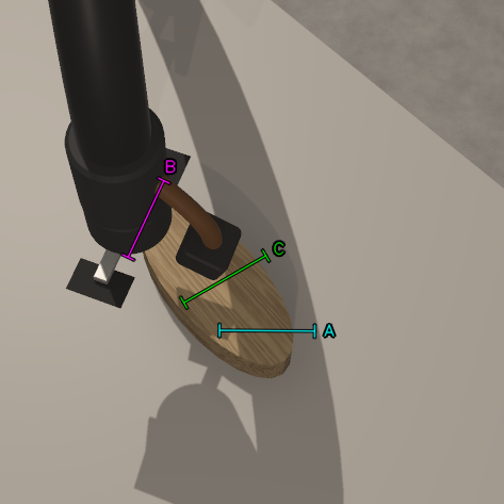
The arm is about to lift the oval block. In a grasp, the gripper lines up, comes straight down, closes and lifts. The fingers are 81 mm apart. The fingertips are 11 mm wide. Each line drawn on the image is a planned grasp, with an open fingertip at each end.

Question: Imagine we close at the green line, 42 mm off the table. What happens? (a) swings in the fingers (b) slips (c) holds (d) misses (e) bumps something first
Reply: d
